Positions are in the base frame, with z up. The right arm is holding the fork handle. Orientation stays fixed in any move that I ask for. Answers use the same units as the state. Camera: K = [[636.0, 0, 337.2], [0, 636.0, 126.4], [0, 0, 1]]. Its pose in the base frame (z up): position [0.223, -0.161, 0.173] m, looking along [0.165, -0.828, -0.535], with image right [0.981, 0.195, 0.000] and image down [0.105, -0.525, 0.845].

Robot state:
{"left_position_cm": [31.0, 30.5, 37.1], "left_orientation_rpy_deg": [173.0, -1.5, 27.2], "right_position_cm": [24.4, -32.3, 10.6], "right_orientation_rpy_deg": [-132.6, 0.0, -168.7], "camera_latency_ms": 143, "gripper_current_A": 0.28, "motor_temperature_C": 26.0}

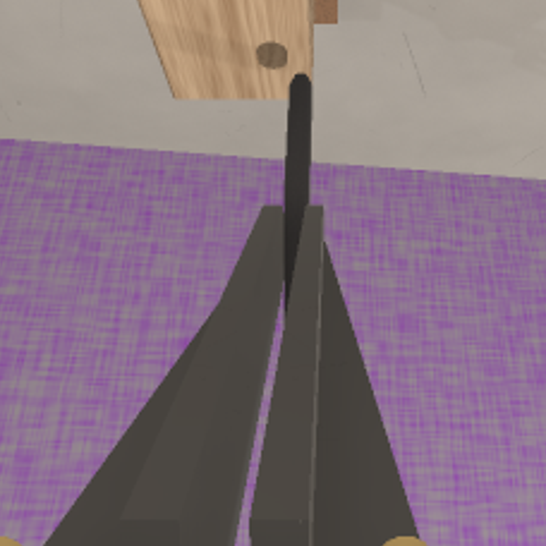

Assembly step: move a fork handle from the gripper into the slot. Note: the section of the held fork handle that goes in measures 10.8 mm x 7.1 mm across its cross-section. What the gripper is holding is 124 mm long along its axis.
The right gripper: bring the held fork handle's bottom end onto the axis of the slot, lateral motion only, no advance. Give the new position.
[23.4, -31.8, 10.6]
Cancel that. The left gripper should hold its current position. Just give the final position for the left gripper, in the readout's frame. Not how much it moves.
[31.0, 30.5, 37.1]
